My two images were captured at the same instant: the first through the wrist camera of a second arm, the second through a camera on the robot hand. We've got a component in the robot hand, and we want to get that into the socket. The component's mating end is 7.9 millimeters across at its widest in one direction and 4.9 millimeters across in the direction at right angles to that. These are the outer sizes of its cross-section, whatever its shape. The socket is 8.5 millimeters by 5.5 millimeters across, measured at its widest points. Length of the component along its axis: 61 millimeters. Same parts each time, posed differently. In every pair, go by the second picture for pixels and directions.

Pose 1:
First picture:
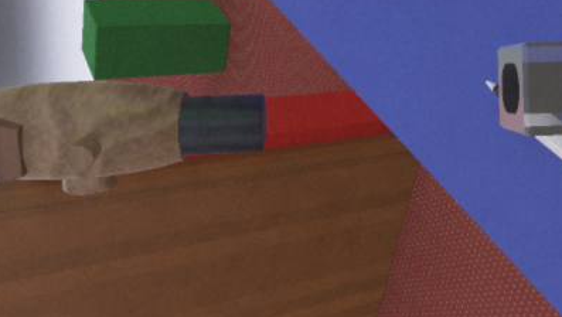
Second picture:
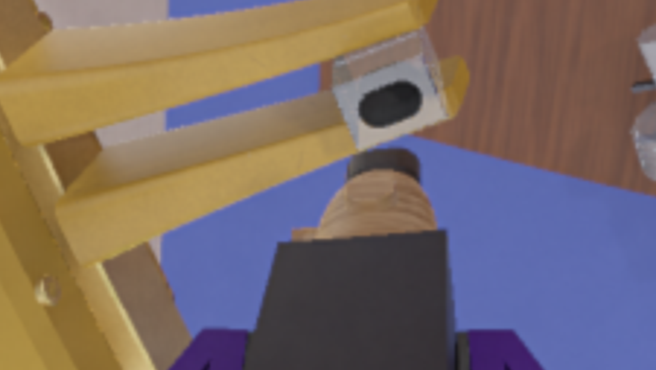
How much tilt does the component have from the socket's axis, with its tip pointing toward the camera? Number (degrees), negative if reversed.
1
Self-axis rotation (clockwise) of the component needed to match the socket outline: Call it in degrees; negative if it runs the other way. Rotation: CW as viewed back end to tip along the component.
-15
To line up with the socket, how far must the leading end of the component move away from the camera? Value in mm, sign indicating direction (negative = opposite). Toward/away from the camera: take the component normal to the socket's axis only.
2.6
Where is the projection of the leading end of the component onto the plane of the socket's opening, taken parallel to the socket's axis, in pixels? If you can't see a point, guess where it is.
(381, 86)

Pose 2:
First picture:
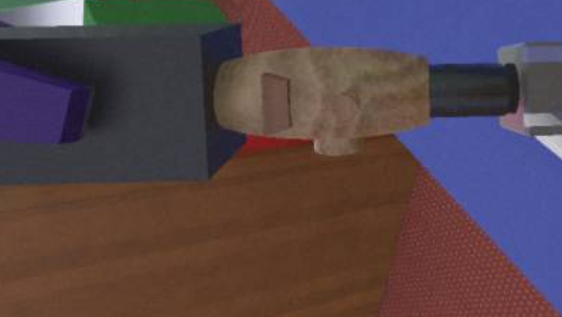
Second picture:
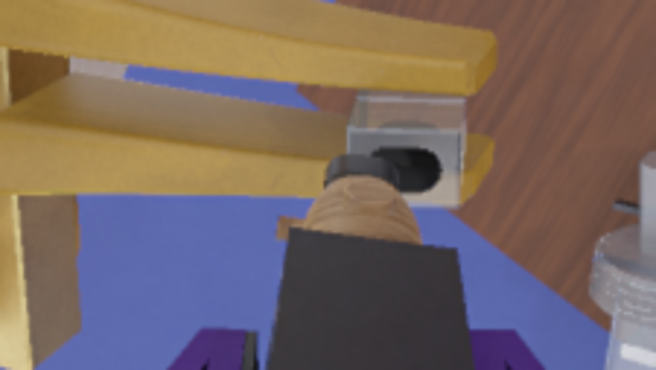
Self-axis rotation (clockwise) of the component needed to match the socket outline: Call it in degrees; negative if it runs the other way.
-9
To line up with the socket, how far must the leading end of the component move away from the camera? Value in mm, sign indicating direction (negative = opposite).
-0.9
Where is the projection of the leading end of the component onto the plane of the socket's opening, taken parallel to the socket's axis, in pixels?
(363, 169)

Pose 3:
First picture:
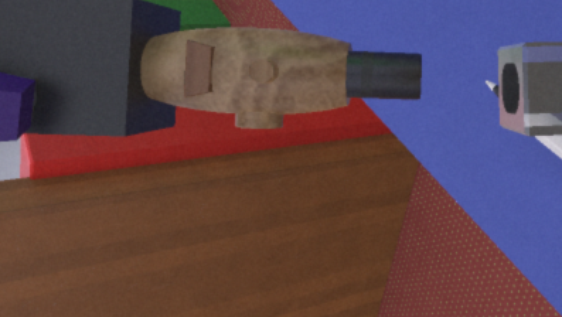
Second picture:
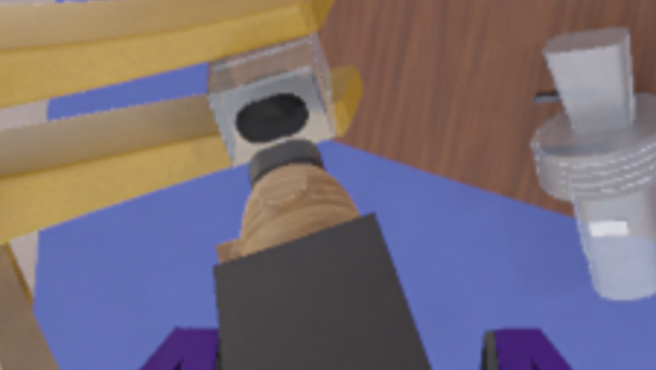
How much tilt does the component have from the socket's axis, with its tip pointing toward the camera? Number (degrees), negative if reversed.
2
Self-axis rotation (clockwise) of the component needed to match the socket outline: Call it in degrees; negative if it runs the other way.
0
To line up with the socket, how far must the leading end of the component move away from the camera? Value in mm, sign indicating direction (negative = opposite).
-1.1
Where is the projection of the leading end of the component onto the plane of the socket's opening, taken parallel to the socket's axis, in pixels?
(284, 127)

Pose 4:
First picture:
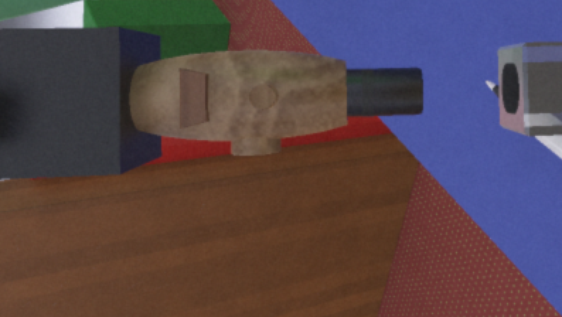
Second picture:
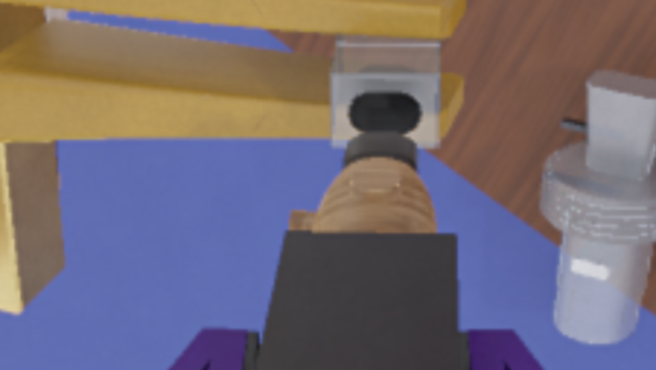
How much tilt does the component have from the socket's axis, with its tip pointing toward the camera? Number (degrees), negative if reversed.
0
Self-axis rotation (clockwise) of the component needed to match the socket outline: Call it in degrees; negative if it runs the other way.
0
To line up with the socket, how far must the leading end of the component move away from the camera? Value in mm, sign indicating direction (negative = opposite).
0.0
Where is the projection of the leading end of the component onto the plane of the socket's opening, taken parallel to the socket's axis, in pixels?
(384, 113)

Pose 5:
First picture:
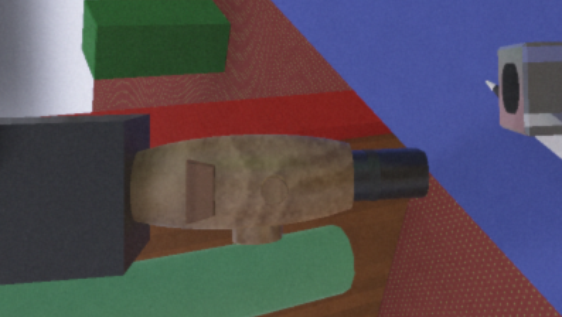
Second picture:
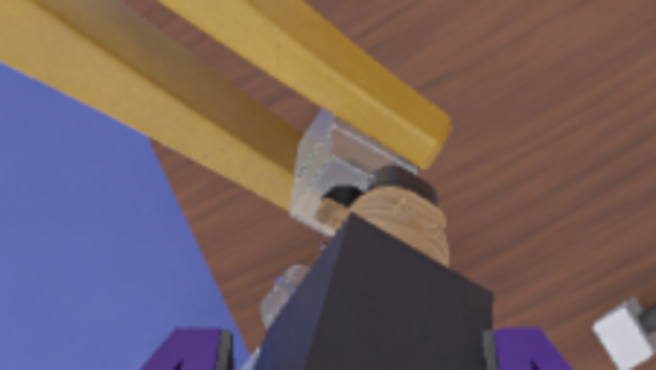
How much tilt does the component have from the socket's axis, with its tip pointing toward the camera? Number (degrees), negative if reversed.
-3
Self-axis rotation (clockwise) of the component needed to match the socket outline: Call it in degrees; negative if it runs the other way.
0
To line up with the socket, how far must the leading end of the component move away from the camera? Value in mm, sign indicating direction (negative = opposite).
6.8
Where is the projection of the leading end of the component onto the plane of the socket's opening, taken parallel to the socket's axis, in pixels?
(401, 156)

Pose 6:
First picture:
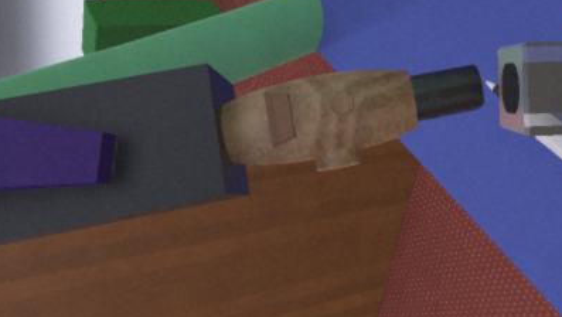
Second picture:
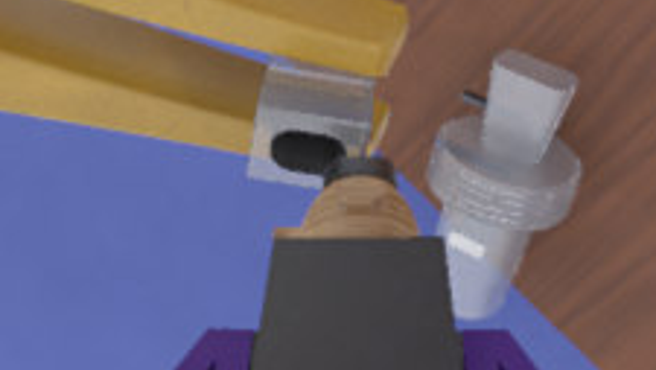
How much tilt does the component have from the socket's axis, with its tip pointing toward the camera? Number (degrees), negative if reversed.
-9
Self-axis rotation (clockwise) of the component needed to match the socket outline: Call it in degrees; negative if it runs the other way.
10
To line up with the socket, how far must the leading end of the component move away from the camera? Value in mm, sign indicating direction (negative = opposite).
-0.6
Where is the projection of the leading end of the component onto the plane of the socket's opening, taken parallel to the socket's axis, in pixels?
(361, 162)
